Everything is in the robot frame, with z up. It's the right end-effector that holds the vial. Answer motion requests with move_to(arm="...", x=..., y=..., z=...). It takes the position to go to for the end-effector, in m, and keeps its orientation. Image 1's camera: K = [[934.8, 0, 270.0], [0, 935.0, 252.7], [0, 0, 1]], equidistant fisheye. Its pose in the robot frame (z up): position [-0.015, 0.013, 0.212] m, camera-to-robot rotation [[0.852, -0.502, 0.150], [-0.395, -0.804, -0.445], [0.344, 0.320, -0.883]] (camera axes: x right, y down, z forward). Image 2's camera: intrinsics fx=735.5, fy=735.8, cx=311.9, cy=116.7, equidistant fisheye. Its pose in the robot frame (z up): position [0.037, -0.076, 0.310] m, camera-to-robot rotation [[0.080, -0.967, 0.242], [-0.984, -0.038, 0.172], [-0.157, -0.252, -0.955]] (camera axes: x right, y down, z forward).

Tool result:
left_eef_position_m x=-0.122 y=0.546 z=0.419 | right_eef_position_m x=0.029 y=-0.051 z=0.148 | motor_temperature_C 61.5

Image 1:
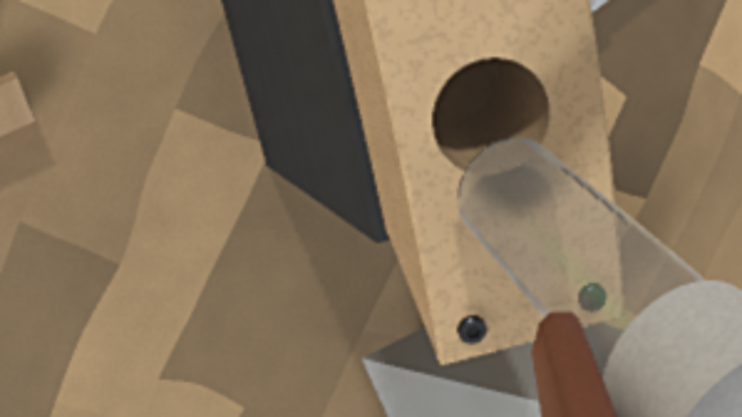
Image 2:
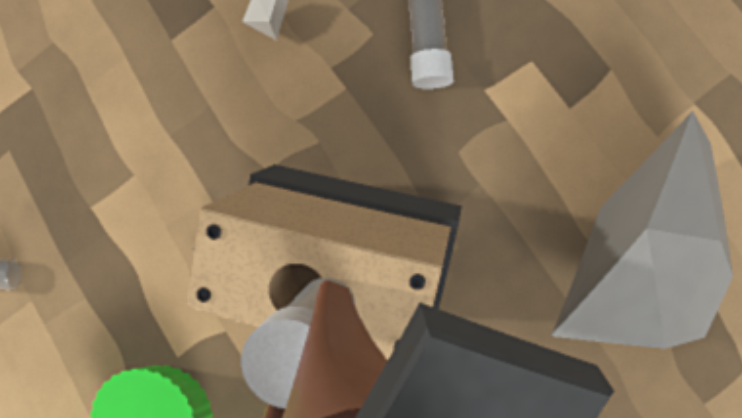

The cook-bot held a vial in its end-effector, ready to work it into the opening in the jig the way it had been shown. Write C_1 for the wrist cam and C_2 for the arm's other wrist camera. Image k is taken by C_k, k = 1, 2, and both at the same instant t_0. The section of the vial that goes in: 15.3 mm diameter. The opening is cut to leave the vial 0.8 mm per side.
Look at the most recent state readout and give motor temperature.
61.5 C
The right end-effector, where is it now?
x=0.029 y=-0.051 z=0.148
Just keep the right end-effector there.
move_to(arm="right", x=0.029, y=-0.051, z=0.148)
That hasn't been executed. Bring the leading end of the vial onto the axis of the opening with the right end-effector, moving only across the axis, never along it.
move_to(arm="right", x=0.031, y=-0.042, z=0.148)
